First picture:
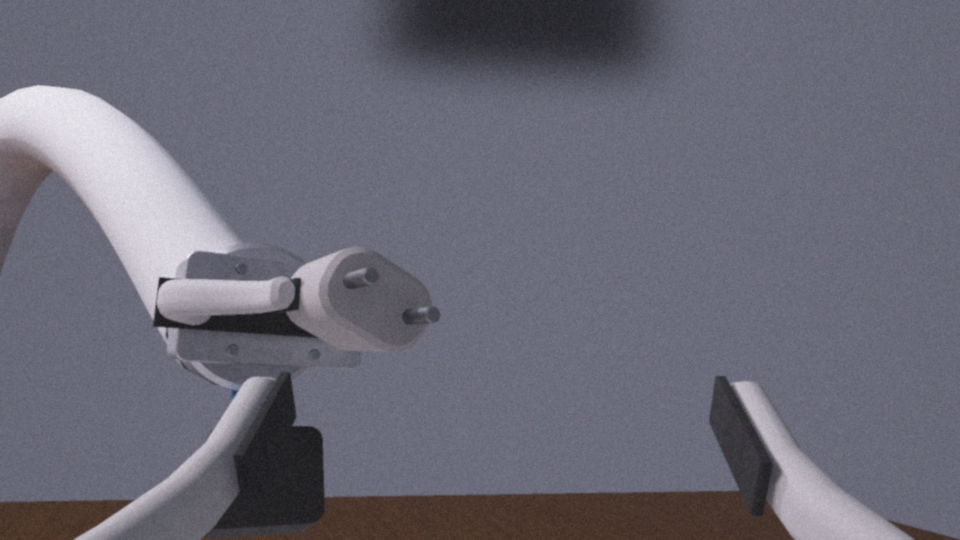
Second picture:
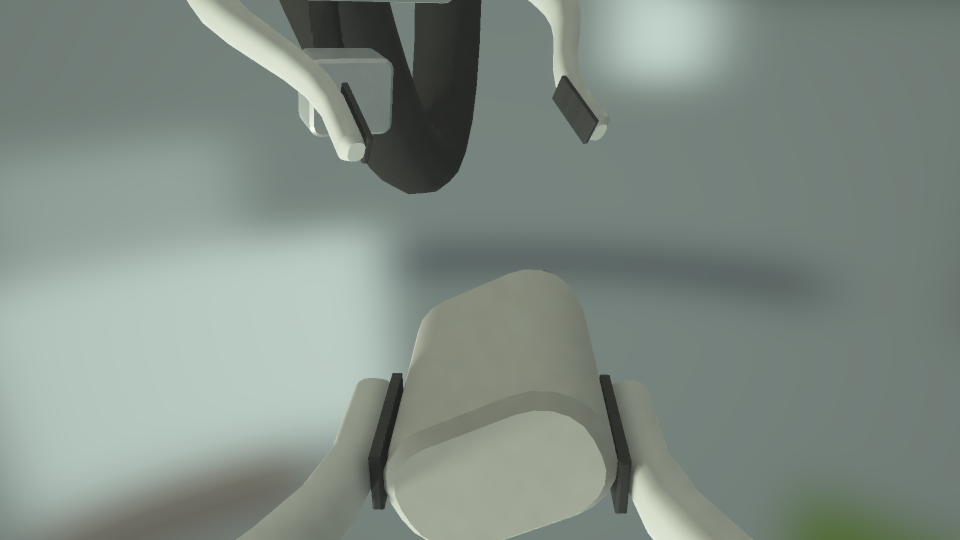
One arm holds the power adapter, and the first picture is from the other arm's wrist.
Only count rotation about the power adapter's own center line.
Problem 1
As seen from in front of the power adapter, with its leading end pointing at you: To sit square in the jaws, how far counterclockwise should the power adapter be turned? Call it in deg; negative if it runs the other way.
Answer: +25

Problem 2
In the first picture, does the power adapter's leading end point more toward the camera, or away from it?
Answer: Toward

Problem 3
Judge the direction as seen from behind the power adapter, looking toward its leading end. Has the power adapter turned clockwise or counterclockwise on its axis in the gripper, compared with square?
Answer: Counterclockwise
